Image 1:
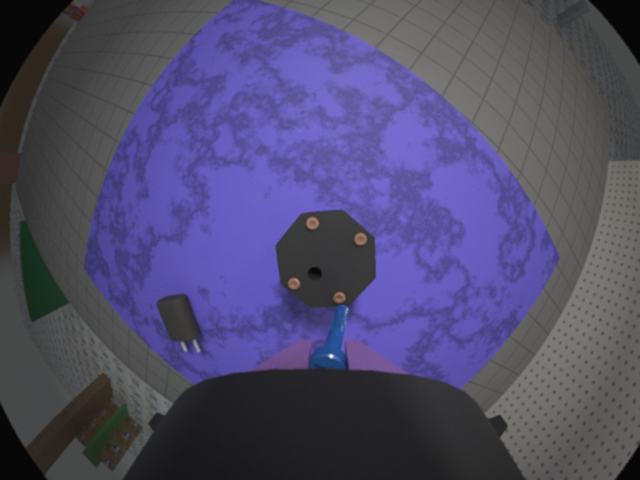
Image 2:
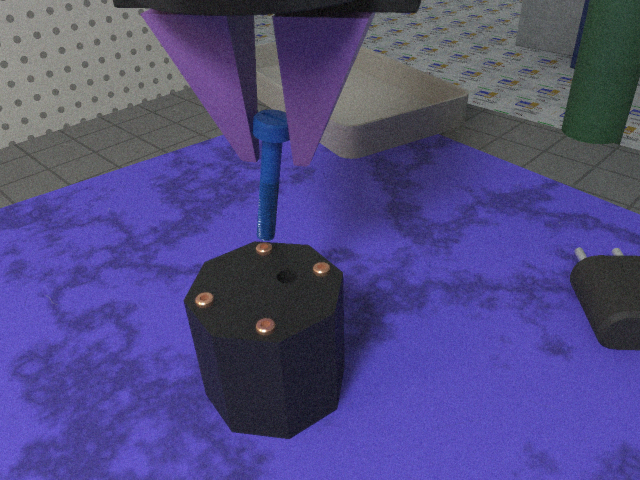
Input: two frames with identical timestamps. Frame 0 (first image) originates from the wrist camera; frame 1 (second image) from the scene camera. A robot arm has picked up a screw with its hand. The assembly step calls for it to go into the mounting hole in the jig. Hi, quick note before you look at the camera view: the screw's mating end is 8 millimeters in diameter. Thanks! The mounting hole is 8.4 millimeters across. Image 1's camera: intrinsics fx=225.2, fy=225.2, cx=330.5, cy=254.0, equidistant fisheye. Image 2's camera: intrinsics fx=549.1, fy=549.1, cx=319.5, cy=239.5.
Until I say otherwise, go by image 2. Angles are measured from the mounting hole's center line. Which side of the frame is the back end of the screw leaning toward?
Right

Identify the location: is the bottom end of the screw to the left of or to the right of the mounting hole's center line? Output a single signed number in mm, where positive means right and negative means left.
-7.0

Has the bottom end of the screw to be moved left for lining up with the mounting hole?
No

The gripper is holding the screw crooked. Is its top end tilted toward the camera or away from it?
toward

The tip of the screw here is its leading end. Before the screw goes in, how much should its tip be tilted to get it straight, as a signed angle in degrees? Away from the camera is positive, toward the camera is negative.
-3.1°

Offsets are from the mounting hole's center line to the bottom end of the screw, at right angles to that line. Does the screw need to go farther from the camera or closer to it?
Closer to the camera, by 27.1 mm.
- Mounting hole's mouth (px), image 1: (314, 273)
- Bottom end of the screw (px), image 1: (342, 310)
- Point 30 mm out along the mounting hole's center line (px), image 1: (310, 292)
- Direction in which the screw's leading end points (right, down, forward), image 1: [0.16, -0.20, 0.97]
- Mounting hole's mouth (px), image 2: (287, 276)
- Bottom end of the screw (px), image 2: (265, 236)
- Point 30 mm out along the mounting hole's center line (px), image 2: (281, 211)
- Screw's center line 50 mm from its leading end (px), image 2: (273, 129)
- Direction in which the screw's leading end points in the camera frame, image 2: [-0.12, 0.79, 0.60]
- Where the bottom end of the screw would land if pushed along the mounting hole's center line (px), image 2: (266, 239)
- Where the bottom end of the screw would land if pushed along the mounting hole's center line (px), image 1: (342, 309)

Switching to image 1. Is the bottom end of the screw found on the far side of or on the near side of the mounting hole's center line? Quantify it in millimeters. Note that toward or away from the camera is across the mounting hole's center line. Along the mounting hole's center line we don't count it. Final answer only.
Far side, 22.4 mm

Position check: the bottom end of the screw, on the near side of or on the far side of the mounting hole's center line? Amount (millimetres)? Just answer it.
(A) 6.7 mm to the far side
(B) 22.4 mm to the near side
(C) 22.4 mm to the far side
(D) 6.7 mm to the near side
C

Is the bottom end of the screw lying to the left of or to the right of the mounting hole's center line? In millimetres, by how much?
Right, 16.9 mm

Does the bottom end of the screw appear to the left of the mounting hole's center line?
No

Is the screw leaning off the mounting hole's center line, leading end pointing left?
No

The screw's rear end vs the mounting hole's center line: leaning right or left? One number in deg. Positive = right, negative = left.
-9.0
